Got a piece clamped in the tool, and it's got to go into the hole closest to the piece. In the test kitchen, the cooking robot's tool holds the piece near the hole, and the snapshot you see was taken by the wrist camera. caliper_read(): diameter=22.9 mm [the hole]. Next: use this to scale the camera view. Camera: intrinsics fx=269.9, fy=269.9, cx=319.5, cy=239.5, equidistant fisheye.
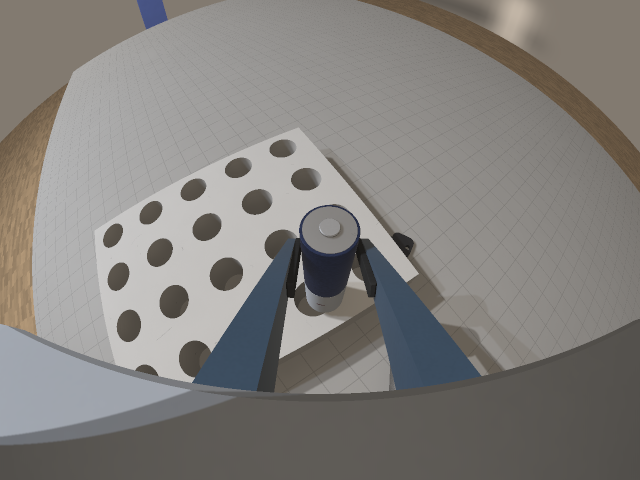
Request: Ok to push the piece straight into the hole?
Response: No. Tilt the piece's tail end 2 degrees toward the viewer, pivoting on its lower end. Move the piece 6.7 mm to the left. Then push it straight in.
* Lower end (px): (324,295)
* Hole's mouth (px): (313,297)
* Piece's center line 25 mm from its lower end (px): (326,278)
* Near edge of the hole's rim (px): (313,316)
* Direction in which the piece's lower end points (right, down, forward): [-0.01, 0.50, 0.86]
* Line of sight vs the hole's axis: 16 degrees
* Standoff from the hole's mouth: 5.6 mm
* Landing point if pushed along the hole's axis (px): (324,297)
